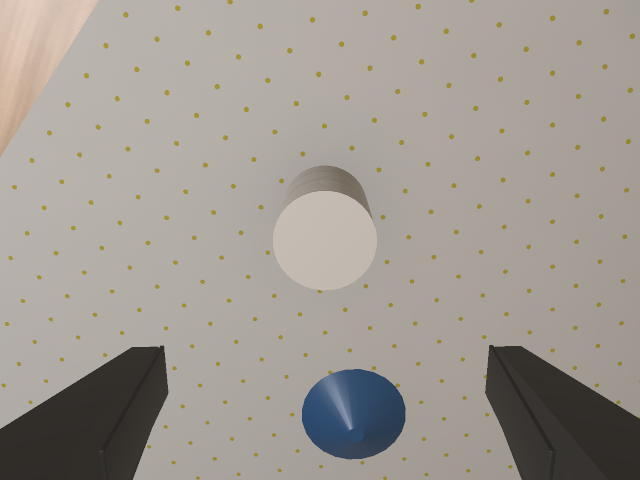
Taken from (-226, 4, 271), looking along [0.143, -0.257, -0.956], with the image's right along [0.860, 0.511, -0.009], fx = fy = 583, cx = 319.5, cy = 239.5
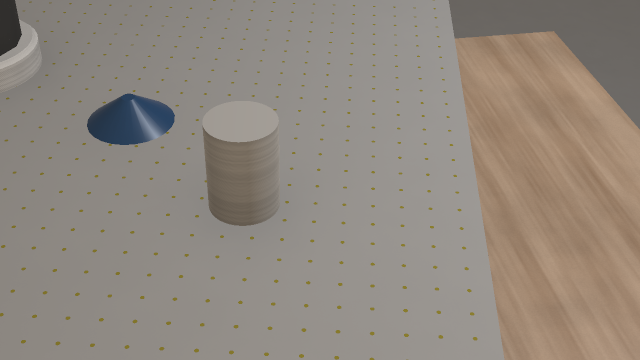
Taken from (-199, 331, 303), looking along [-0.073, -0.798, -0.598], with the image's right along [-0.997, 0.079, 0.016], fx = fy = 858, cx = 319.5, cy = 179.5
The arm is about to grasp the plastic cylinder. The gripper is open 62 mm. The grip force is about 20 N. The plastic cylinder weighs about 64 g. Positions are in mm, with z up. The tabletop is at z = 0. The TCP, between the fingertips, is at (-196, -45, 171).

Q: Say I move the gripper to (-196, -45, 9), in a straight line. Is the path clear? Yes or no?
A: Yes

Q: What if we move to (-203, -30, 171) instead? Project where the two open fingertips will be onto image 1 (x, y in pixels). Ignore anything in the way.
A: (171, 291) and (506, 290)

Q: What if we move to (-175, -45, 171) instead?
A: (262, 418) and (574, 418)

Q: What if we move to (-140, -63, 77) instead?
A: (348, 348) and (516, 347)

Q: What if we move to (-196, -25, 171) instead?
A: (214, 286) and (550, 286)
